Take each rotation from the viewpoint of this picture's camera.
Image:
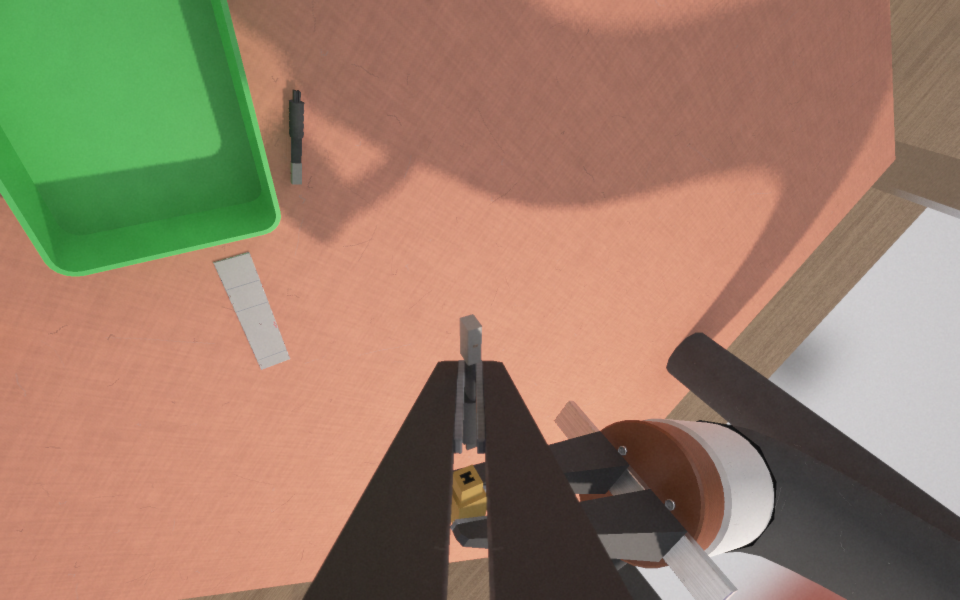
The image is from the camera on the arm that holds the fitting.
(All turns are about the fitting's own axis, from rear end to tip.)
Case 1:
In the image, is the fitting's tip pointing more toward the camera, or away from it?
Away

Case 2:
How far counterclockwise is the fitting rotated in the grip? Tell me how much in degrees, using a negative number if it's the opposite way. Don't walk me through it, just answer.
25
